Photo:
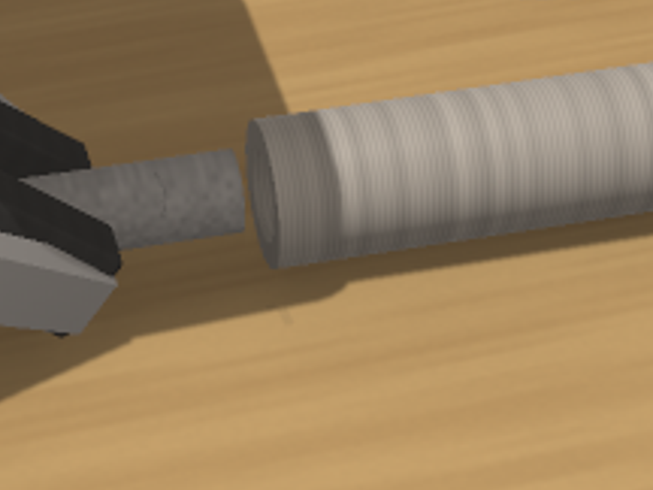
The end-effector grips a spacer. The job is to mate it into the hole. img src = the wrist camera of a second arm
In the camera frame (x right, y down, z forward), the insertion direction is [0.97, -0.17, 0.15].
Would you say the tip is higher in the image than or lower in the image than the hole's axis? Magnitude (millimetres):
higher, 0.6 mm
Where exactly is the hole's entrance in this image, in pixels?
(262, 194)
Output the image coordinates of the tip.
(236, 190)
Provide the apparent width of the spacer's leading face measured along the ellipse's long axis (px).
84 px
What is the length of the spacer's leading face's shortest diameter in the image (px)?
14 px
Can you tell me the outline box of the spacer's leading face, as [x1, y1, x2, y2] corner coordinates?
[226, 148, 245, 232]
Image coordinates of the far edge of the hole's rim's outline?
(254, 195)
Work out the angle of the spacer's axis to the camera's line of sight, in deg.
80 degrees
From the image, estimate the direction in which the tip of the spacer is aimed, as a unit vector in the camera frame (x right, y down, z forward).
[0.97, -0.17, 0.15]
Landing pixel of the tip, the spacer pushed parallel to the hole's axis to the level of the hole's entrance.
(262, 186)
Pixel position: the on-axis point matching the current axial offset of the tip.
(236, 198)
